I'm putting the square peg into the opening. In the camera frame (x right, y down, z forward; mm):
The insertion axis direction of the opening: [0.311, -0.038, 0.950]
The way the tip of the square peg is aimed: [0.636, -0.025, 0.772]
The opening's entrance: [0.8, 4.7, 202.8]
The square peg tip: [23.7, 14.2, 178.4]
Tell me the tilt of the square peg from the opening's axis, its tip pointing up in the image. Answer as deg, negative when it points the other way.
-0.3
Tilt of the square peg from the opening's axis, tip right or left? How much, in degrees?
right, 21.3 deg
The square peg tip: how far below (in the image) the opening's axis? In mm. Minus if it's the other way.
8.5
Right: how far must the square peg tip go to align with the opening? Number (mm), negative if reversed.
-29.5
